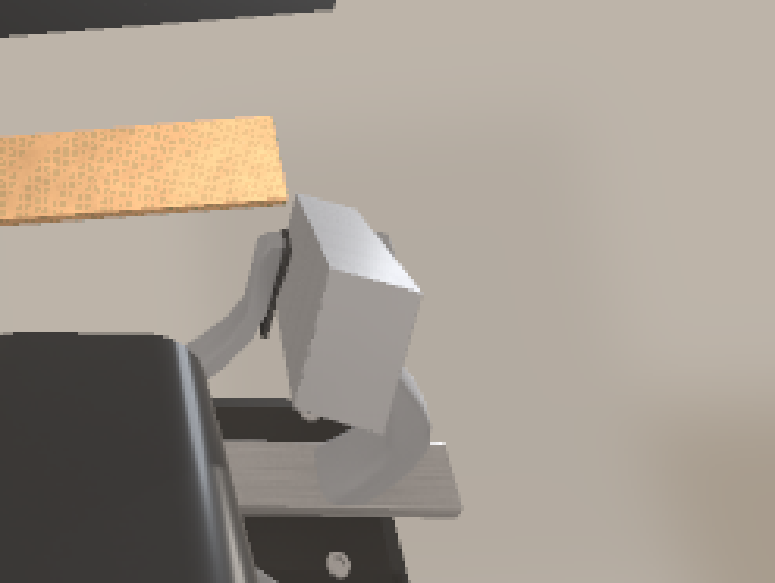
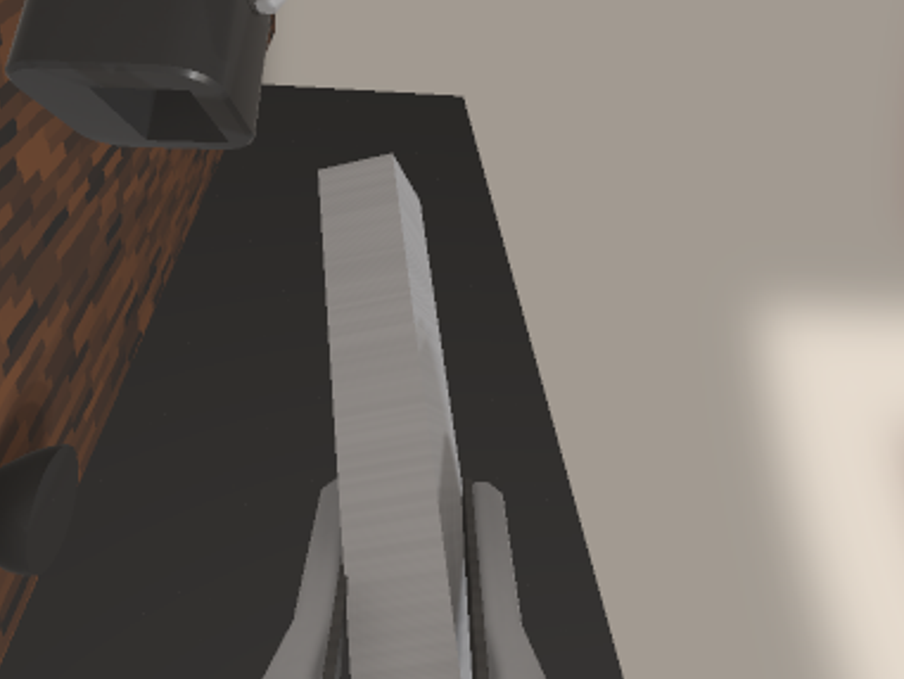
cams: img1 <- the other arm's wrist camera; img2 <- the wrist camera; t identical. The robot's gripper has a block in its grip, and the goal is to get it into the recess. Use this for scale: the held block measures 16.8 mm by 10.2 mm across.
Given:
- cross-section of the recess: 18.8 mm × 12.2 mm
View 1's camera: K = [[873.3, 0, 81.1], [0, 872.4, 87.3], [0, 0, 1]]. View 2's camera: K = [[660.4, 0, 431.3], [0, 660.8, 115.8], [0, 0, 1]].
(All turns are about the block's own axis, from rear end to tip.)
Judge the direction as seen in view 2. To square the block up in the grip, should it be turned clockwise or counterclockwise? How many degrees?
Clockwise, 13°
